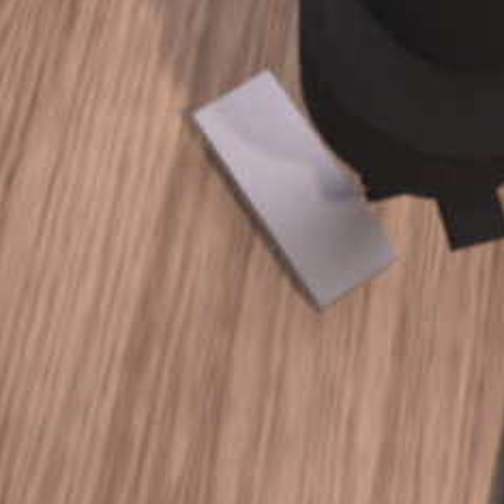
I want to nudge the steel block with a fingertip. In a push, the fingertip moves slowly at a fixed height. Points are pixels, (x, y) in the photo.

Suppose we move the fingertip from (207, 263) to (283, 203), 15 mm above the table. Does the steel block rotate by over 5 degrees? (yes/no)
no
